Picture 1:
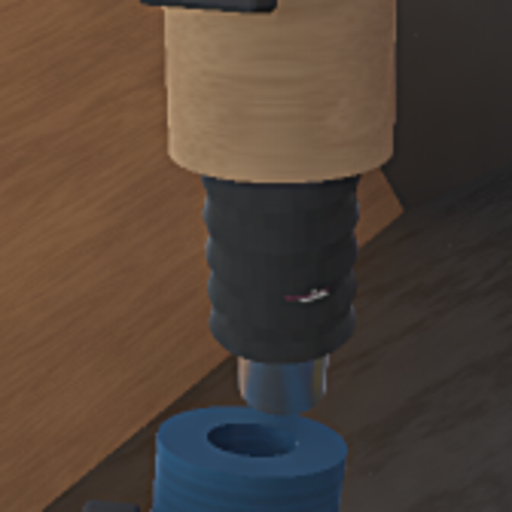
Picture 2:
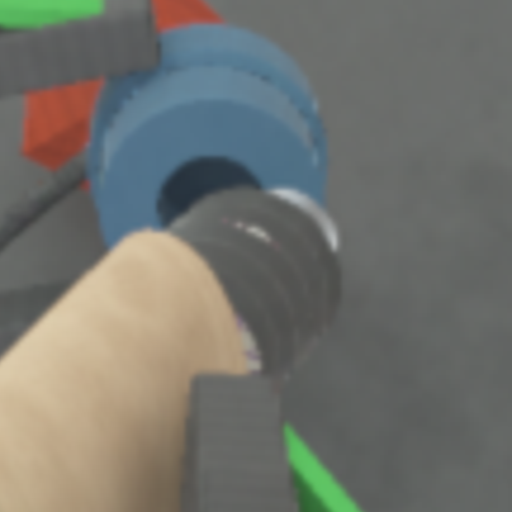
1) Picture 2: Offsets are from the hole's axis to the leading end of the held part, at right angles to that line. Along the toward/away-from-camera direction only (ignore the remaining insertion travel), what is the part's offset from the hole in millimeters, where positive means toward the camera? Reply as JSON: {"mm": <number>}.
{"mm": -2.9}
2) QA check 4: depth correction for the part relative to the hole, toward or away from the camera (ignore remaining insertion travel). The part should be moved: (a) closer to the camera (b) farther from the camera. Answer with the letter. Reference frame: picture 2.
a
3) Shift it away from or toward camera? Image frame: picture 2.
Toward
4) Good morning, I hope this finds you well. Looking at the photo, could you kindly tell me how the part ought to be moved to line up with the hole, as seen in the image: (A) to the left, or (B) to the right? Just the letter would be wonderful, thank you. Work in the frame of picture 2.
A
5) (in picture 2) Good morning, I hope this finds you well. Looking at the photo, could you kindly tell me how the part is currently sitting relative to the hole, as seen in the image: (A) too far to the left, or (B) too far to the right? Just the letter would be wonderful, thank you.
B
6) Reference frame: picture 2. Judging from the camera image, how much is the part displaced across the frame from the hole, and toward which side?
7.1 mm toward the right
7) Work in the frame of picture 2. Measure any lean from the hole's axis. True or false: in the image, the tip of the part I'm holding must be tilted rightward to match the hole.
False
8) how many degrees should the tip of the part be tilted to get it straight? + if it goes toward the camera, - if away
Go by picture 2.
+4.6°
